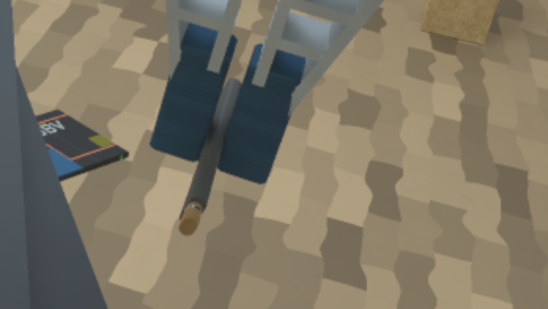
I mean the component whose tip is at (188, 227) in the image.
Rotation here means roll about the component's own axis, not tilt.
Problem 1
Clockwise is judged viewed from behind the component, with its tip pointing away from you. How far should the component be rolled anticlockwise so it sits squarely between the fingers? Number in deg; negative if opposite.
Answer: -13
